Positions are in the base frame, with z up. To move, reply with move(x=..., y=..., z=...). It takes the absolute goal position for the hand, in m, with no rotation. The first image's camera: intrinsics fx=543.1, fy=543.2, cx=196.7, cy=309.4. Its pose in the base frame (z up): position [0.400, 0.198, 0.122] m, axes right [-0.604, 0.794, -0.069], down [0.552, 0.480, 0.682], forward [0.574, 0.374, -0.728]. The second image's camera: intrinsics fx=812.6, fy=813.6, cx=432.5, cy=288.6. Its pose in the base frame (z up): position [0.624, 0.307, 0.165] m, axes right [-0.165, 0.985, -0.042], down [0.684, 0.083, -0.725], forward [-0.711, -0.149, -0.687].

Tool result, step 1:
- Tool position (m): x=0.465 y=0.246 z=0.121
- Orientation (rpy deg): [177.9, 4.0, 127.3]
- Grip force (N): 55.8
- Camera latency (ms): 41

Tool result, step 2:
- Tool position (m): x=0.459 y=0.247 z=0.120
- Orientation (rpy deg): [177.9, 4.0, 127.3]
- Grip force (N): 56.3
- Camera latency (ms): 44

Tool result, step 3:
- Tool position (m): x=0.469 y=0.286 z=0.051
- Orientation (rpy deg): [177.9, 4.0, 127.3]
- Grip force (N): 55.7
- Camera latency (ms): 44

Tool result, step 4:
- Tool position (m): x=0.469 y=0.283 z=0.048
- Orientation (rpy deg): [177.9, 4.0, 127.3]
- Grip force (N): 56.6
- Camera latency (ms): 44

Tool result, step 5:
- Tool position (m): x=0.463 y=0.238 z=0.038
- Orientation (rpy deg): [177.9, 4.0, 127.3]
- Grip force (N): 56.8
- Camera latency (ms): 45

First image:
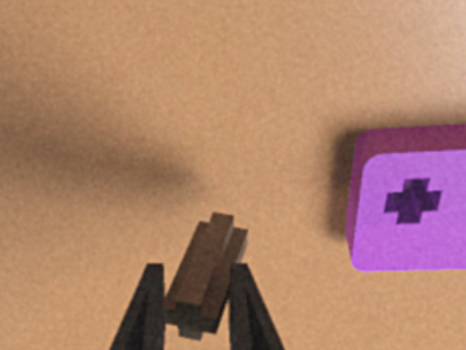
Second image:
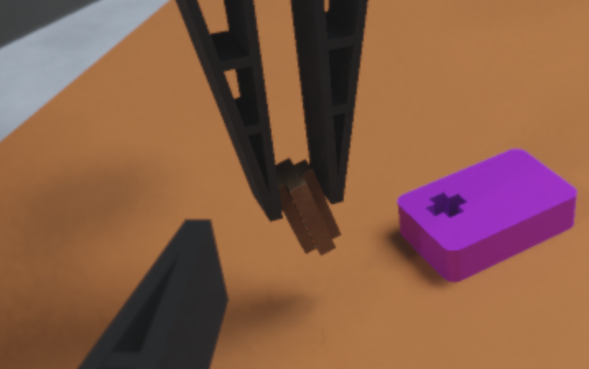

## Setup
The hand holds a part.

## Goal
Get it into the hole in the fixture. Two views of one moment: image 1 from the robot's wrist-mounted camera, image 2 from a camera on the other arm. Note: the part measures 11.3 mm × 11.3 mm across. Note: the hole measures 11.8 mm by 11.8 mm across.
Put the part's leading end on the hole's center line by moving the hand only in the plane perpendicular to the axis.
move(x=0.433, y=0.269, z=0.038)
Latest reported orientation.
[177.9, 4.0, 127.3]
